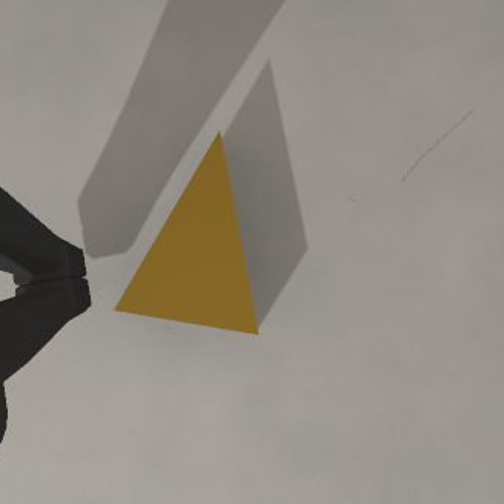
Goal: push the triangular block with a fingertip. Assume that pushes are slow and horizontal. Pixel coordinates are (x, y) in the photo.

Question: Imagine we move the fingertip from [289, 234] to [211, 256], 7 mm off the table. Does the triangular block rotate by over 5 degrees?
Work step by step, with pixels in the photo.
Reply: In the photo, it goes mostly left.
The center of mass is at [199, 258].
The push's line passes through the center of mass.
Pushing left, through the center of mass, slides it with almost no turn.
Answer: No.
